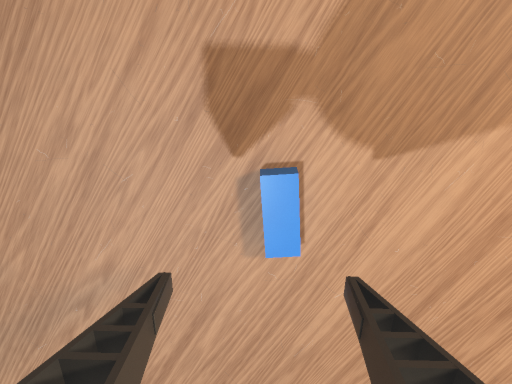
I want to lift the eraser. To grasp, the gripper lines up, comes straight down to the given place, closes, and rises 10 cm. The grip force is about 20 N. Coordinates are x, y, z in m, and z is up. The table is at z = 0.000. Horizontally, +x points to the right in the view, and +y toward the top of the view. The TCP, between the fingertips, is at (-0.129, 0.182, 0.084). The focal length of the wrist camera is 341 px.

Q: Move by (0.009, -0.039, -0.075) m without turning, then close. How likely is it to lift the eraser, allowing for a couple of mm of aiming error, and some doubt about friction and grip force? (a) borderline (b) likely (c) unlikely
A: c

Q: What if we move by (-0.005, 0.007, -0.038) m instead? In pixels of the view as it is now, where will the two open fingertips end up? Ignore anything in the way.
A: (180, 218) and (316, 220)
